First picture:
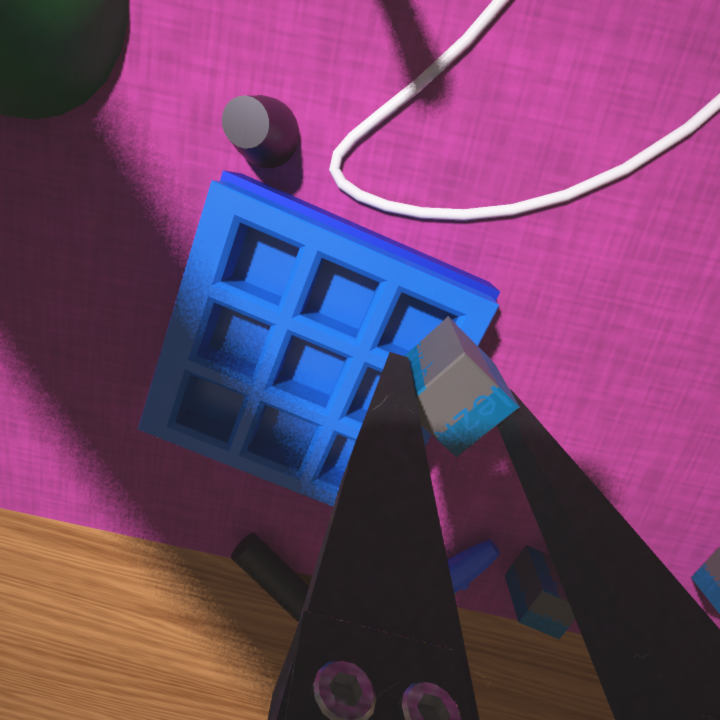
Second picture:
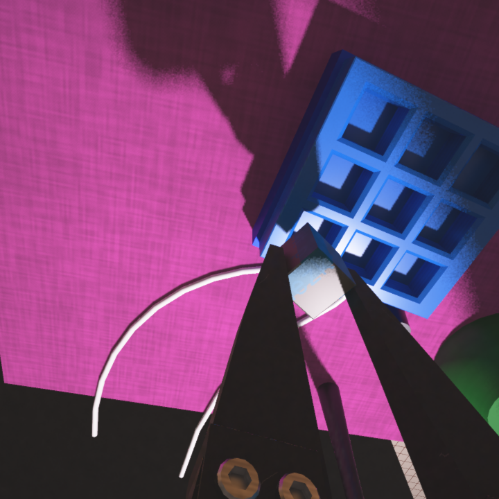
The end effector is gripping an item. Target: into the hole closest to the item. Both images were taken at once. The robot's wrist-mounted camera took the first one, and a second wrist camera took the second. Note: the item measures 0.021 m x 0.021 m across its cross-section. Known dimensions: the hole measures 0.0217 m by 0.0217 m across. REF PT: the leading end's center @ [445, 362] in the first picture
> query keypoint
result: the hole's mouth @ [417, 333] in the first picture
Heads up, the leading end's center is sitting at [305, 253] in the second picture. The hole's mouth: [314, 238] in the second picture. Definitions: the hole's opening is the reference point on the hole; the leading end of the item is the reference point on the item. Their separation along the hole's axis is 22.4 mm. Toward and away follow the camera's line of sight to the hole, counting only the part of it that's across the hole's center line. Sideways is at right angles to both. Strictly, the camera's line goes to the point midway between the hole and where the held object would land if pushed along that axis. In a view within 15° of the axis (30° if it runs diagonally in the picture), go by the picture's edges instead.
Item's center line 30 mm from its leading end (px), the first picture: [460, 407]
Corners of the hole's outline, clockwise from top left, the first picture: [401, 293], [459, 317], [432, 372], [376, 348]
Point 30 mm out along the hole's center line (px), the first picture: [422, 360]
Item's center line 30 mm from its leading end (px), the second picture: [315, 285]
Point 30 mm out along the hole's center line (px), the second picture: [325, 267]
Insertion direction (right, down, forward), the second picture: [0.01, -0.43, 0.90]
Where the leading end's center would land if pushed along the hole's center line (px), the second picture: [299, 233]
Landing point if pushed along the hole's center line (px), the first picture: [438, 341]
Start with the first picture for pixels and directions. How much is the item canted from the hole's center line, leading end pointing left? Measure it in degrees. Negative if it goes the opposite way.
0.5
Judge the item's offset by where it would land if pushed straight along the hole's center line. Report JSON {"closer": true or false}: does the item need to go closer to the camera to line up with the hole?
{"closer": true}
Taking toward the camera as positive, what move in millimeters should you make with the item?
4.8 mm
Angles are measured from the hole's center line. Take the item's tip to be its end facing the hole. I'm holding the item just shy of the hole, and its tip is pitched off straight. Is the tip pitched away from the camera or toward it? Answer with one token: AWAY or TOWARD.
TOWARD
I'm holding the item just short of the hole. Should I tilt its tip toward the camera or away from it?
Away from the camera.
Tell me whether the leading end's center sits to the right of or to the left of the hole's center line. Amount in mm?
Right, 6.5 mm
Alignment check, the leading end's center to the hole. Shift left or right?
Left
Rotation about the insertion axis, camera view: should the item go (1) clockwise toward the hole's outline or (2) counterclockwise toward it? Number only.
2
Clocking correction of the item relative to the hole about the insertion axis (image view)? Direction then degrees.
CCW 21.9 deg
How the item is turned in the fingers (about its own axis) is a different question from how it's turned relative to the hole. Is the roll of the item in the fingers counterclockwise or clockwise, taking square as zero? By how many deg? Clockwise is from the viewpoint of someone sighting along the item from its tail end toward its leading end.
Clockwise, 26.8°
